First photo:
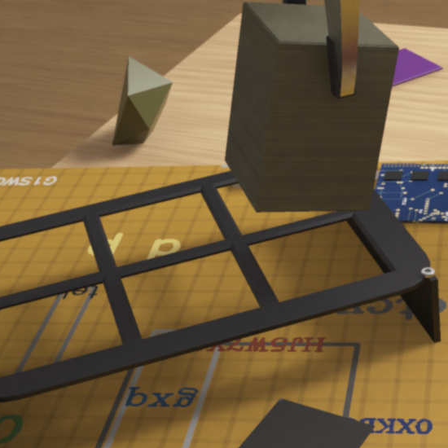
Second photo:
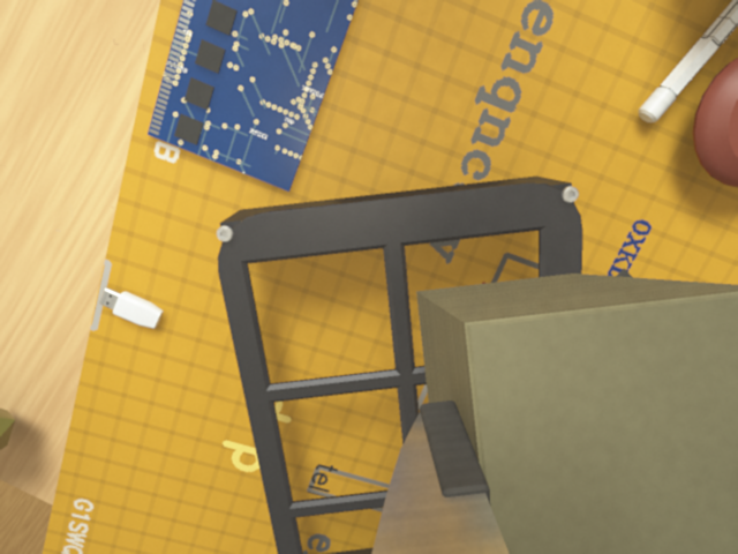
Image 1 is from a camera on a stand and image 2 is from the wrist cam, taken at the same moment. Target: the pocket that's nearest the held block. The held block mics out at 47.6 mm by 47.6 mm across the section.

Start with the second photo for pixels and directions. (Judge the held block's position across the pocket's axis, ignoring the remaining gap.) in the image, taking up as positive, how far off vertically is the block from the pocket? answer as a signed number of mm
-5.8 mm
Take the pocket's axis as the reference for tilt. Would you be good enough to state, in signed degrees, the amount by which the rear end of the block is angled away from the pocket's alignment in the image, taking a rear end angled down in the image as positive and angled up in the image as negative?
-15°
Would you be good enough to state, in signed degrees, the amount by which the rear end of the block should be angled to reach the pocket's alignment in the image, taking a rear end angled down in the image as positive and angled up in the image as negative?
+15°
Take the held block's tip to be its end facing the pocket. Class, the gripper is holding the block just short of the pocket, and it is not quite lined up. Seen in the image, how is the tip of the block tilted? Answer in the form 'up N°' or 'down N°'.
down 15°
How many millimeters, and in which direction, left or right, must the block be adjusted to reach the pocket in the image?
0.7 mm, right
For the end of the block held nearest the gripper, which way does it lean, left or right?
left
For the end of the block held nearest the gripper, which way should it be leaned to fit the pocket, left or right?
right
